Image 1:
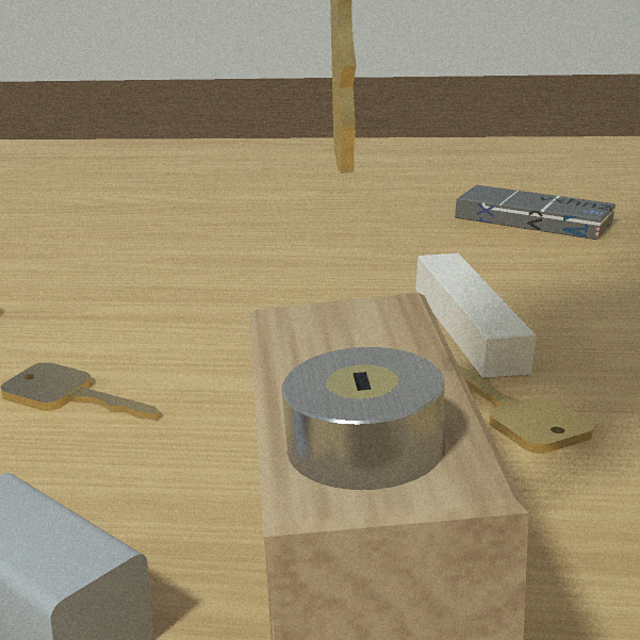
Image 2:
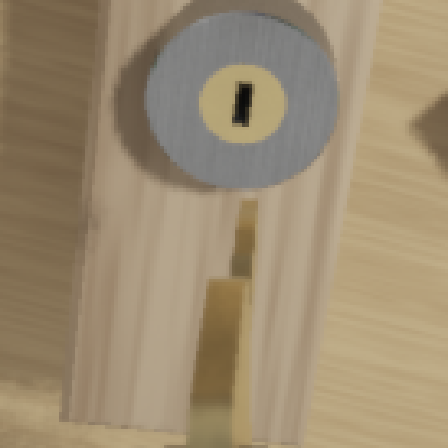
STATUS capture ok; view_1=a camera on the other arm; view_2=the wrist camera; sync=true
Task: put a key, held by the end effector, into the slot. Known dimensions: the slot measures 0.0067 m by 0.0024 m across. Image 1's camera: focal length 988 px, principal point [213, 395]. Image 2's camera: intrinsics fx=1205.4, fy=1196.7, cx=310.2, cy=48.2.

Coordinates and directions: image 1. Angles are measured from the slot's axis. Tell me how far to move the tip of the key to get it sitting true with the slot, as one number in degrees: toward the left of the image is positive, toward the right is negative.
-2°
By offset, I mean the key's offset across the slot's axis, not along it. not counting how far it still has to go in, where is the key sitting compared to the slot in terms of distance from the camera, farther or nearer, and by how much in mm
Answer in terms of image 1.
nearer, 3 mm
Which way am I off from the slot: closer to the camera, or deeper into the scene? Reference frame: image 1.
Closer to the camera.
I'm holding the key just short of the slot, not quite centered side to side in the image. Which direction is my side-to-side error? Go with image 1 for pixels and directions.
Leftward.
